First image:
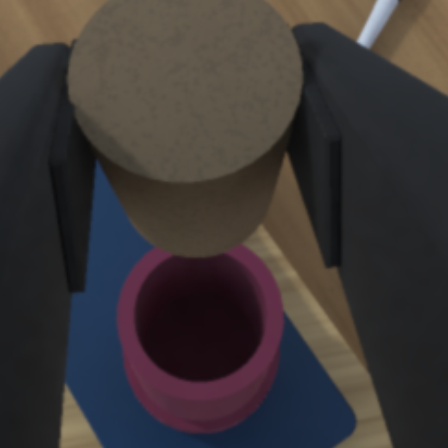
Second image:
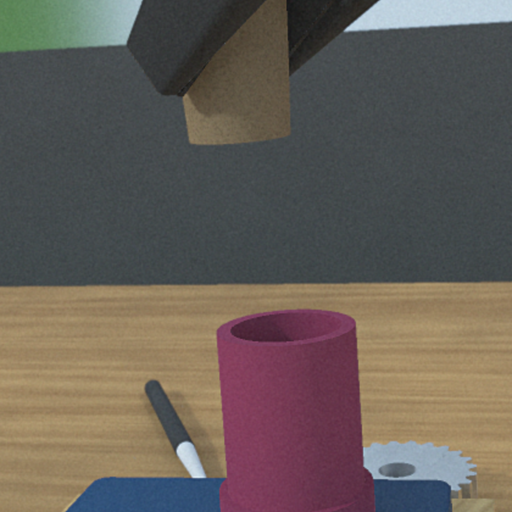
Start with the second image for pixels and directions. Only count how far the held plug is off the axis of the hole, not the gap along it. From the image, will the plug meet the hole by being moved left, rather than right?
No
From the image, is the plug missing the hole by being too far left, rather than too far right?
Yes
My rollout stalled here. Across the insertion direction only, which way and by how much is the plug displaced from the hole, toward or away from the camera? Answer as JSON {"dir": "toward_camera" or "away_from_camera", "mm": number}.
{"dir": "away_from_camera", "mm": 7}
